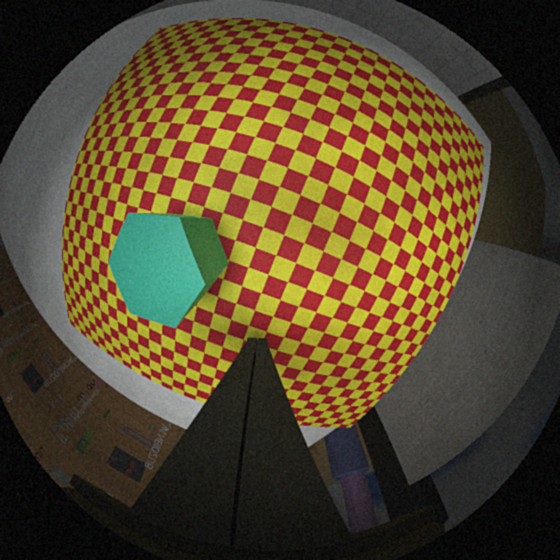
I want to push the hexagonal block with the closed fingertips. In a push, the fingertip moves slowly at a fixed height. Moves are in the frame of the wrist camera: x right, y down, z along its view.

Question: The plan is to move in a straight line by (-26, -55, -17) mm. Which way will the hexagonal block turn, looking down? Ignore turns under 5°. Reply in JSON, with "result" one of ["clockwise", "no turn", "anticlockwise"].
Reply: {"result": "anticlockwise"}

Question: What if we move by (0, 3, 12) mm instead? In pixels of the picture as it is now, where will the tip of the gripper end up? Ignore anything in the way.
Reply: (259, 344)

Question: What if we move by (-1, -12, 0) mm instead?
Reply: (255, 328)
